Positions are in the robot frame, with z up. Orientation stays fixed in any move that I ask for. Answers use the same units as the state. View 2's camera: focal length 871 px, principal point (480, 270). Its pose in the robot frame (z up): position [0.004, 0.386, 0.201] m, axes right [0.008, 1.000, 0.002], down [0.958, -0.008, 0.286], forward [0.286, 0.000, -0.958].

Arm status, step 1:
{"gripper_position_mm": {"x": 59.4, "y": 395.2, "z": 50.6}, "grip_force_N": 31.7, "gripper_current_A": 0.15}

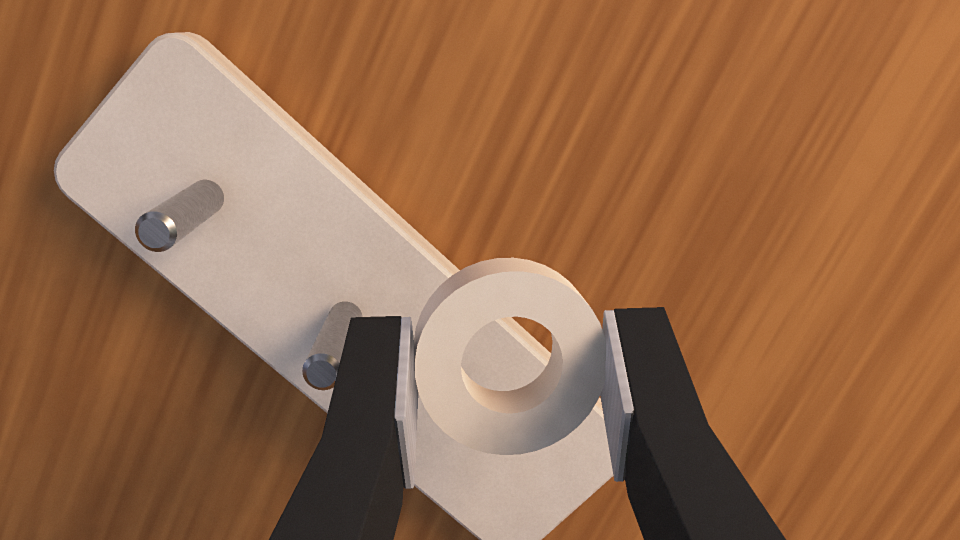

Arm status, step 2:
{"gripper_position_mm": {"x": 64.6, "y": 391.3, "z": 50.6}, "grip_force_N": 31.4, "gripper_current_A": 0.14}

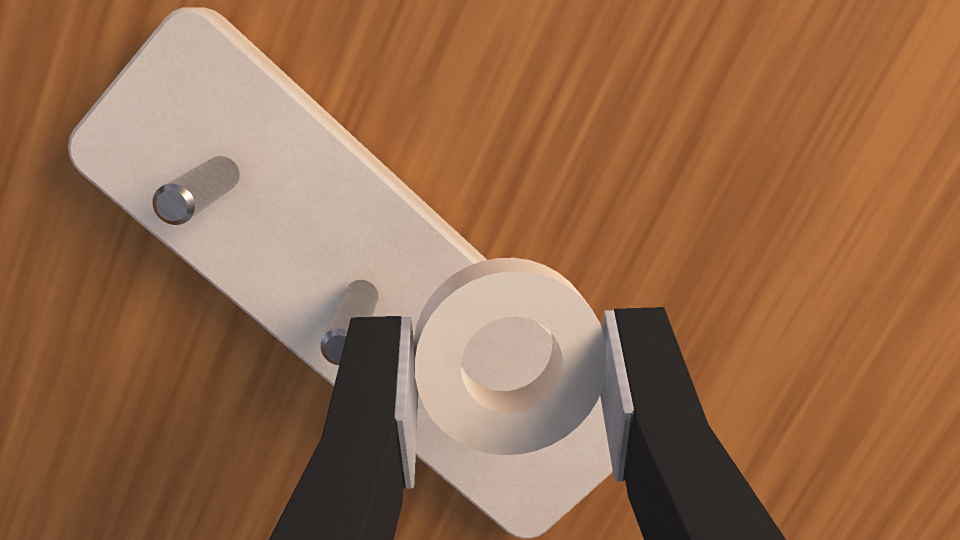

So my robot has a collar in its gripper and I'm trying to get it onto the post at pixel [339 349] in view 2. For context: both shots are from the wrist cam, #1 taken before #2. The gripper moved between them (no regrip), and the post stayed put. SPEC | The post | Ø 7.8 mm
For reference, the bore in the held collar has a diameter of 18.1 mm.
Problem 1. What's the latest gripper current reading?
0.14 A
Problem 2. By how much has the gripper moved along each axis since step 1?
{"x": 5.2, "y": -3.9, "z": 0.0}
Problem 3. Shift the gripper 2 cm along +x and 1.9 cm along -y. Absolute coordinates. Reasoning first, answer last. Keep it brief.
Now at {"x": 64.6, "y": 391.3, "z": 50.6}
Move by {"x": 20.0, "y": -19.0, "z": 0.0}
x: 64.6 + 20.0 = 84.6
y: 391.3 - 19.0 = 372.3
z: 50.6 + 0.0 = 50.6
Answer: {"x": 84.6, "y": 372.3, "z": 50.6}
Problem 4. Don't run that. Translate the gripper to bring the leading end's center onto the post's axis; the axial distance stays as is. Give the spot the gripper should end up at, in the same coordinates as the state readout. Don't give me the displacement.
{"x": 66.7, "y": 359.5, "z": 50.6}
